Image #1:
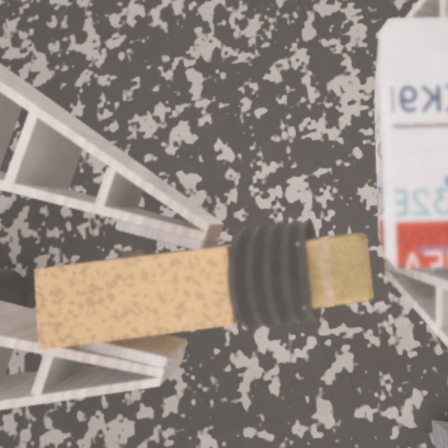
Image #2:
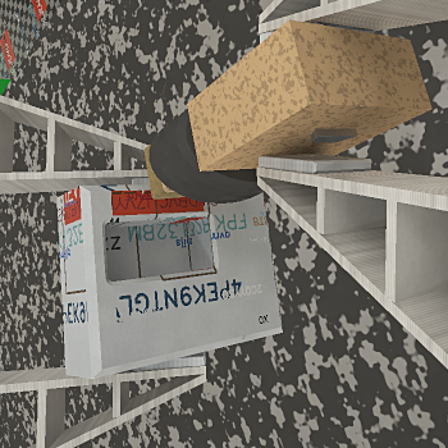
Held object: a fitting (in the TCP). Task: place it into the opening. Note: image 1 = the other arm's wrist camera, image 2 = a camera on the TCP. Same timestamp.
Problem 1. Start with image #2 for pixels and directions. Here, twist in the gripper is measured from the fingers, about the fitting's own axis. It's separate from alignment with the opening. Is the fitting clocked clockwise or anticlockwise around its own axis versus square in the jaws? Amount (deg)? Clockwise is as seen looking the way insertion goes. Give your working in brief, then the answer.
Across its tip, its midline runs from [191, 149] to [200, 195]
Square in the fingers, that would run from [191, 149] to [200, 195]
So it's rolled about 0°
Answer: 0°

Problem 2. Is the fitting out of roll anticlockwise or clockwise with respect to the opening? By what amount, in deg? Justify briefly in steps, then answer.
Across its tip, its midline runs from [191, 149] to [200, 195]
Matched to the opening, that would run from [192, 149] to [199, 195]
So it's rolled about 2° anticlockwise
Answer: anticlockwise, 2°

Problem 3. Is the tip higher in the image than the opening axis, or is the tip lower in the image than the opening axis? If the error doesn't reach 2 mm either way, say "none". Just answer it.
higher

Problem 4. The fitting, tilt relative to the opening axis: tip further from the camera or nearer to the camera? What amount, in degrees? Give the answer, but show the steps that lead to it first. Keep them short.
If it were straight, the fitting would be seen about 34° from end-on
It's seen about 34° from end-on
Its rear end leans 34 - 34 = 0°
Answer: 0°

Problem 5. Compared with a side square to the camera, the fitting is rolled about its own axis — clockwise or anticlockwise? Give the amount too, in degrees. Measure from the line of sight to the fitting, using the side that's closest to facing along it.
clockwise, 25°

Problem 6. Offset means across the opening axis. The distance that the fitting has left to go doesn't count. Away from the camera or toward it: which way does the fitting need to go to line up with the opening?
toward

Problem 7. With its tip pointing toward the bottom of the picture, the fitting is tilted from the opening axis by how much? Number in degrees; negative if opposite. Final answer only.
5

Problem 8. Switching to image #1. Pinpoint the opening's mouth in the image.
[380, 180]

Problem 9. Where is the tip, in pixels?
[367, 261]

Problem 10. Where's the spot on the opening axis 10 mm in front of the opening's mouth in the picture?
[328, 182]

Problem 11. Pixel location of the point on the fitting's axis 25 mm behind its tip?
[248, 276]

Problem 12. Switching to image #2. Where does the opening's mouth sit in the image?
[164, 246]

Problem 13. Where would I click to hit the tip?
[196, 172]

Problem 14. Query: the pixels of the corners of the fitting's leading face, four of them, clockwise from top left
[144, 150], [234, 148], [243, 192], [152, 199]

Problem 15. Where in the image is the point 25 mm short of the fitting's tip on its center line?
[253, 136]

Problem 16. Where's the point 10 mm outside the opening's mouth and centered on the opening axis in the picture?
[186, 240]

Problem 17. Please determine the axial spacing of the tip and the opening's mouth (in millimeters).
2.9 mm

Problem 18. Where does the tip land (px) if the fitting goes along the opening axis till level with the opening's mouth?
[189, 174]

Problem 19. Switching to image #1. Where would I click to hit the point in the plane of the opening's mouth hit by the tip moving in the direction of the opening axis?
[381, 261]
